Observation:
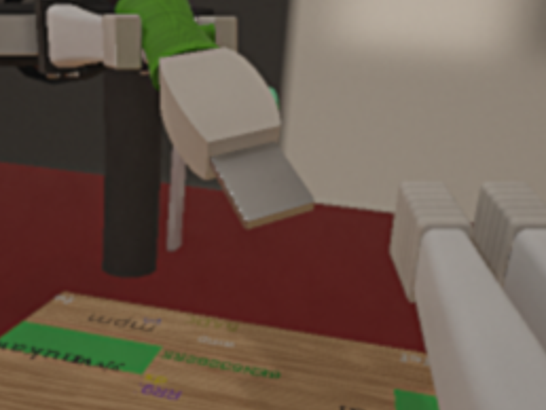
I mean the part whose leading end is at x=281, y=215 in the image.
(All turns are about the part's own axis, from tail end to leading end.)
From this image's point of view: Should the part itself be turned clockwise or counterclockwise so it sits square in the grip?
clockwise
